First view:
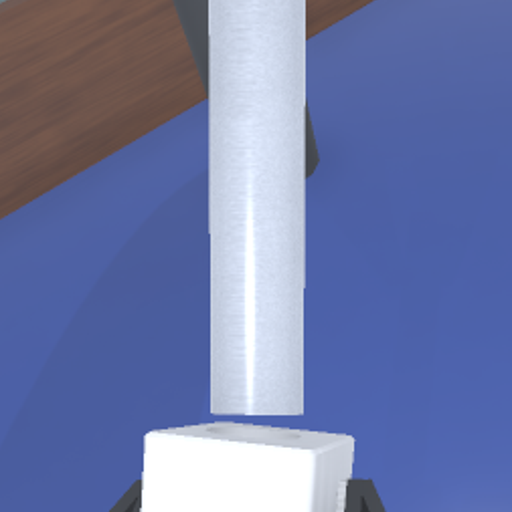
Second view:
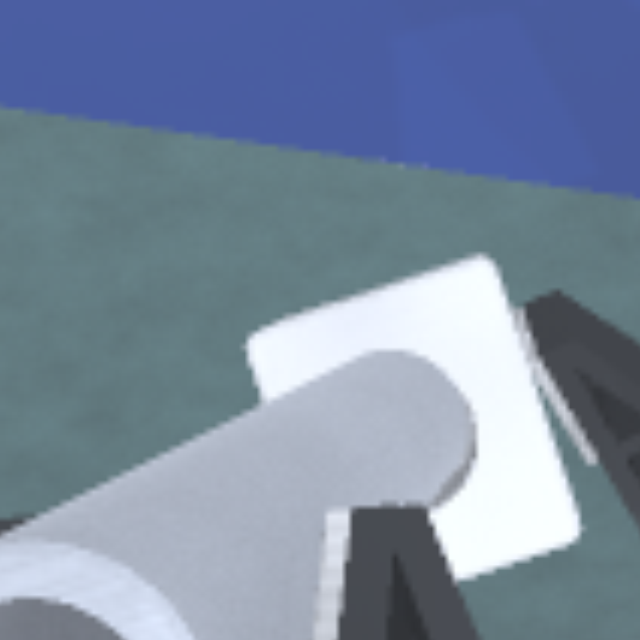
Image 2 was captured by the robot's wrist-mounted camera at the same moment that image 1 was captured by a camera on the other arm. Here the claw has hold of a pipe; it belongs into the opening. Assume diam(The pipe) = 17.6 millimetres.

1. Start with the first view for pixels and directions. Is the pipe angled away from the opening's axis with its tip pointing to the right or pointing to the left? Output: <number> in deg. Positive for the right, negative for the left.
4

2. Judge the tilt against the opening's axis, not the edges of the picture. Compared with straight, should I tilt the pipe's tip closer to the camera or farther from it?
Farther from the camera.

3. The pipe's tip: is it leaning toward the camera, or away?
toward

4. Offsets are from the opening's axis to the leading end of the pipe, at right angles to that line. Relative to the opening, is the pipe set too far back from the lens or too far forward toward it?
Too far back from the lens, 2 mm.

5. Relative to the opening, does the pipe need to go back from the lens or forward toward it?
Forward toward the lens, 2 mm.

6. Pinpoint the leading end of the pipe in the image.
(257, 413)

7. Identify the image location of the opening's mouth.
(253, 432)

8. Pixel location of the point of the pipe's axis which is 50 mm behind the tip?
(257, 148)

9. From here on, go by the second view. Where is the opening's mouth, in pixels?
(399, 440)

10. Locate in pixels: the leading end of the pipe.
(390, 427)

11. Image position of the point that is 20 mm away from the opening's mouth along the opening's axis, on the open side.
(391, 461)

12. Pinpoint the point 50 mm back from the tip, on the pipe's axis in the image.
(316, 488)

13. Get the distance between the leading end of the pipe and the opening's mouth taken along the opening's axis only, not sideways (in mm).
4 mm

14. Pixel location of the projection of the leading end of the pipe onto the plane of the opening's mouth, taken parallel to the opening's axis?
(392, 423)

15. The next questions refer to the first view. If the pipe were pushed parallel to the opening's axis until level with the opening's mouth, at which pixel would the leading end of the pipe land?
(256, 431)
